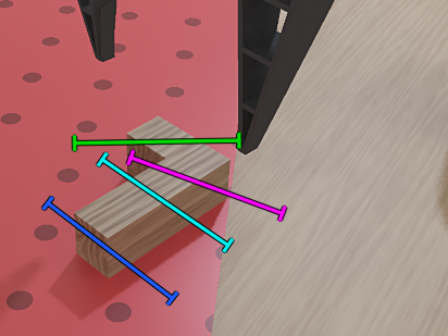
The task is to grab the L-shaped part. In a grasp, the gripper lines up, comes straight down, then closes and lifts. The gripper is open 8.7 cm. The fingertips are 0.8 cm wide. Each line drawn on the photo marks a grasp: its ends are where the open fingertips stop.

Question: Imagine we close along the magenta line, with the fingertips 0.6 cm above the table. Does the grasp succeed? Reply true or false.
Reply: false
